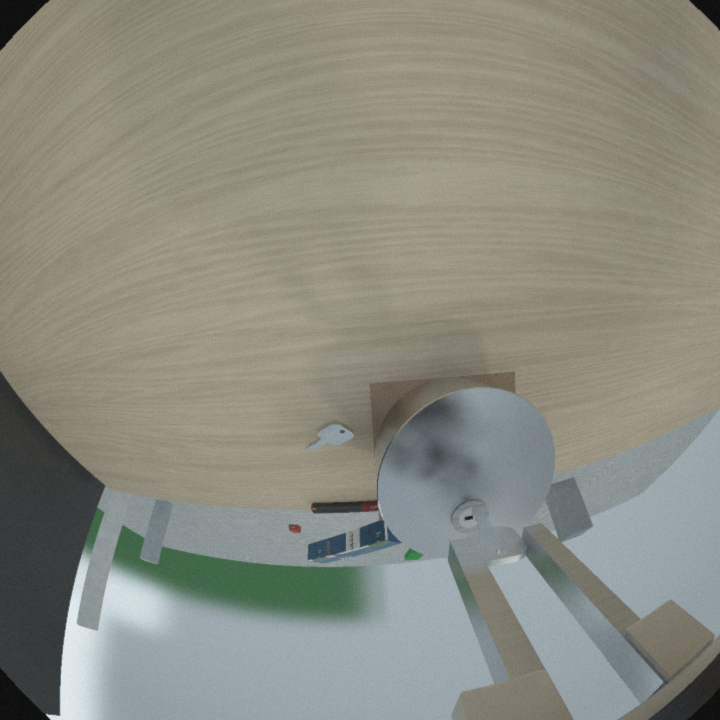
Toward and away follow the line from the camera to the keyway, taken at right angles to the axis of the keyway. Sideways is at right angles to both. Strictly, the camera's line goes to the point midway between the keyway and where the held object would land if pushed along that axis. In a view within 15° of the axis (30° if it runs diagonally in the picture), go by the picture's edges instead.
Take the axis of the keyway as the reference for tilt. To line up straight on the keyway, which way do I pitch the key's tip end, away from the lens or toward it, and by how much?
Toward the lens, 2°
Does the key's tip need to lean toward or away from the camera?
It needs to lean toward the camera.
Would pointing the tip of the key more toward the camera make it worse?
No
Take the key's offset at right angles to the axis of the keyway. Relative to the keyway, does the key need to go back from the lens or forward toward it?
Back from the lens, 6.7 mm.
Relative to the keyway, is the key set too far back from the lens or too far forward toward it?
Too far forward toward the lens, 6.7 mm.
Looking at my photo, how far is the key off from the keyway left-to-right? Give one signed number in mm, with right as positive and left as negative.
+3.3 mm
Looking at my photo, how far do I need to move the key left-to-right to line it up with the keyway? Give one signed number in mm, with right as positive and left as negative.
-3.3 mm
